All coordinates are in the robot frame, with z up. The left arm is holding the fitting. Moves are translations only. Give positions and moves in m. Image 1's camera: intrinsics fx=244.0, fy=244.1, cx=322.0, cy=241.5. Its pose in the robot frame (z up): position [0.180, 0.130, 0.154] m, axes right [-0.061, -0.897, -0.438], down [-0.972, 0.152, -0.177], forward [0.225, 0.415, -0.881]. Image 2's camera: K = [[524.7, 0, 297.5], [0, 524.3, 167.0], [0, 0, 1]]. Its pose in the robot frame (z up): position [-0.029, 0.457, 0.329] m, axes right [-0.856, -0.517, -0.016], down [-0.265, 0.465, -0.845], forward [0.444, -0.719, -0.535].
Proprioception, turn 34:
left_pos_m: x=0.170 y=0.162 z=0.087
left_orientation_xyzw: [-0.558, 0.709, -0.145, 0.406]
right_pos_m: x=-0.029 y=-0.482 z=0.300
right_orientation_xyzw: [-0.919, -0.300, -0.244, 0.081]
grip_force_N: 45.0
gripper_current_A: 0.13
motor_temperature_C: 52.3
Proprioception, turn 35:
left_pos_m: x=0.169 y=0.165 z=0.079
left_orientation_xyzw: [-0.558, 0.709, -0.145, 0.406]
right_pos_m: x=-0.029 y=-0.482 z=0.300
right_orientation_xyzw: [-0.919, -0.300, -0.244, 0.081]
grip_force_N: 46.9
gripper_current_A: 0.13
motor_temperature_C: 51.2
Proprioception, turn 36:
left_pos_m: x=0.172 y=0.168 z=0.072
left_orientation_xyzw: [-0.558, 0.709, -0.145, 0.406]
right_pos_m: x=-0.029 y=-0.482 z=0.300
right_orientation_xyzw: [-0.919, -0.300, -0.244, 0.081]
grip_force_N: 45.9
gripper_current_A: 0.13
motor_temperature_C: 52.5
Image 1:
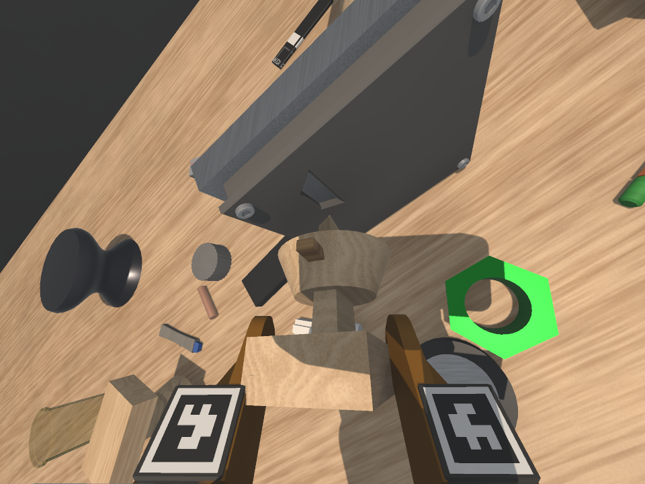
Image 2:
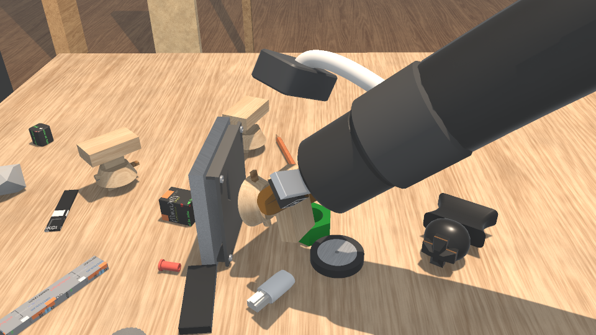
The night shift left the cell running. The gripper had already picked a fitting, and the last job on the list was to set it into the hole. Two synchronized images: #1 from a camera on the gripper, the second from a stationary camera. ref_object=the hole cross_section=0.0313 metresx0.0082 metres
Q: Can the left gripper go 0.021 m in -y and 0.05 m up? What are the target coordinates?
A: x=0.172 y=0.147 z=0.122
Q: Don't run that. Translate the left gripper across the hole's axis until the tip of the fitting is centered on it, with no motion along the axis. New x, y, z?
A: x=0.174 y=0.163 z=0.080
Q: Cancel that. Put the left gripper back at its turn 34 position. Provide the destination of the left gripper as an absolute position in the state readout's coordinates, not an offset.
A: x=0.170 y=0.162 z=0.087
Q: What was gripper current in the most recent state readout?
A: 0.13 A
